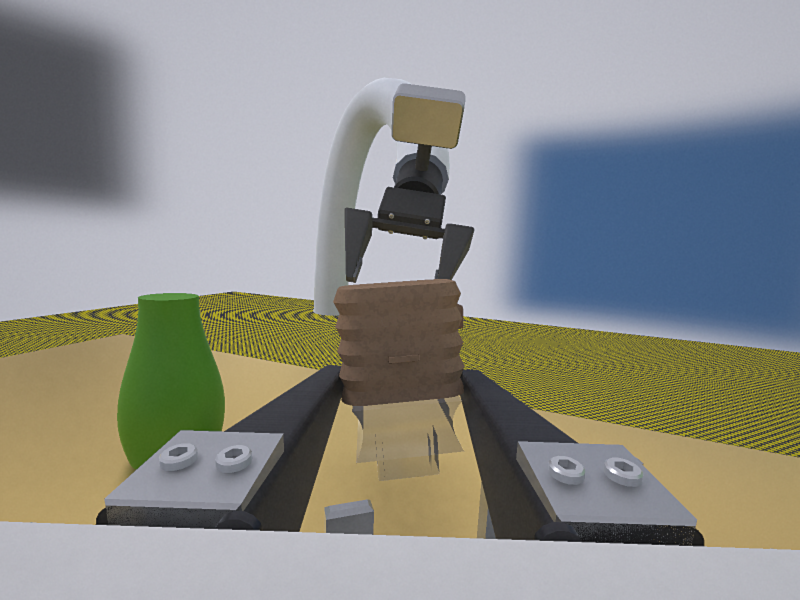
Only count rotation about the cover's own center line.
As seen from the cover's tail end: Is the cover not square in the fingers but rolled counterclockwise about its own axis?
Yes
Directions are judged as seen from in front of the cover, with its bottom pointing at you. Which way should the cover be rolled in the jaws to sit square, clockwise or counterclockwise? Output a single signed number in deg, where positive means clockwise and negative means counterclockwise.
-6.1
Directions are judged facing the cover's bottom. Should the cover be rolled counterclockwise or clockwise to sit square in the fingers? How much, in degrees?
6.1 degrees counterclockwise
